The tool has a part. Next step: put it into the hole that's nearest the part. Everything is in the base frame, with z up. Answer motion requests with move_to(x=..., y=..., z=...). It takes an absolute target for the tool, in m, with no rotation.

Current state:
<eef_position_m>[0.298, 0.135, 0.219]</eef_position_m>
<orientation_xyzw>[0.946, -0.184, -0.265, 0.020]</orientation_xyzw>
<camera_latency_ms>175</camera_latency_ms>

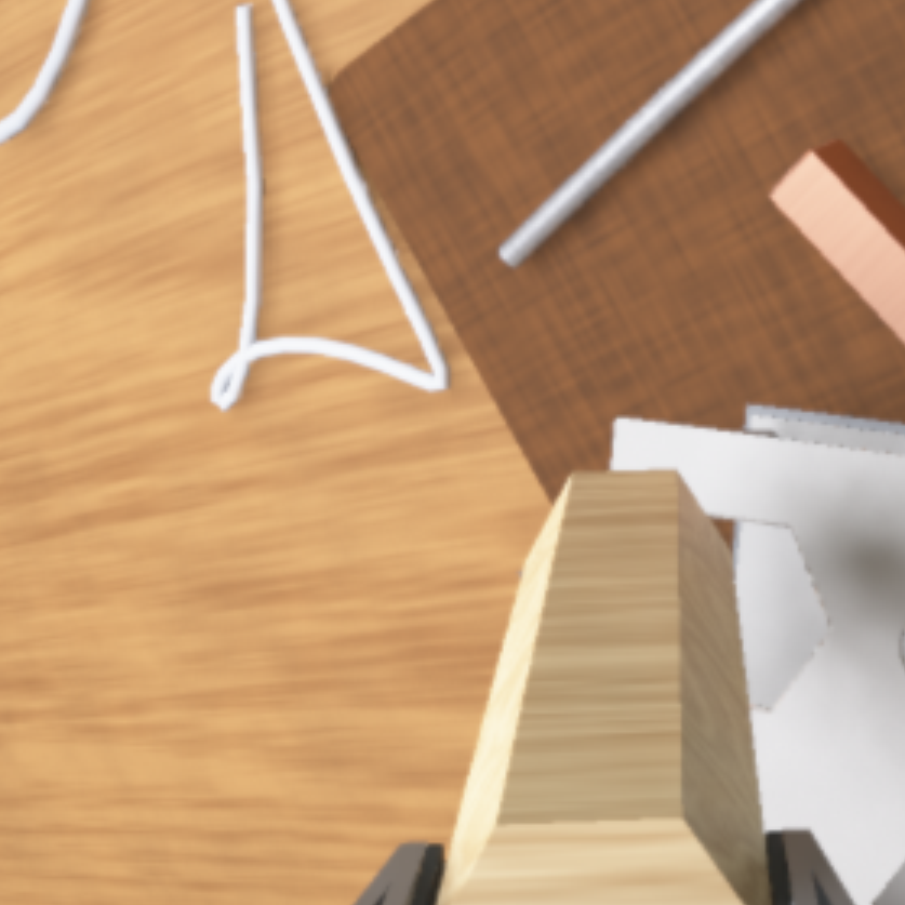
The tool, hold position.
move_to(x=0.298, y=0.135, z=0.219)
